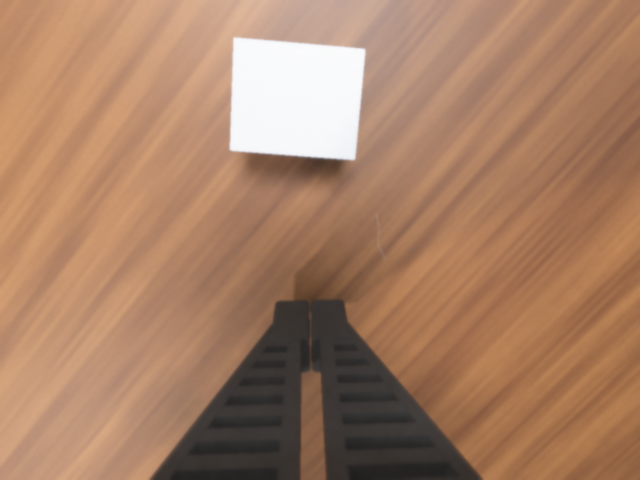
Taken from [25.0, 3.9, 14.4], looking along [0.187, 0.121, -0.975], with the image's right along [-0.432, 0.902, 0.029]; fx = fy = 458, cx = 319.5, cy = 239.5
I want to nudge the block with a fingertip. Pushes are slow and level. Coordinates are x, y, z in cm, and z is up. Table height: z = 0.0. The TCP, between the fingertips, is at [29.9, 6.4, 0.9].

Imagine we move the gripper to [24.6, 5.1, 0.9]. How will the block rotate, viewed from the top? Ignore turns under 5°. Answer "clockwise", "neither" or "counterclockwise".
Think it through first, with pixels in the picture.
The push goes from [309, 315] to [347, 143].
In the picture, it goes mostly up.
The center of mass is at [297, 104].
The push's line passes right of the center of mass.
Pushing up, right of the center of mass, turns it counterclockwise.
Answer: counterclockwise
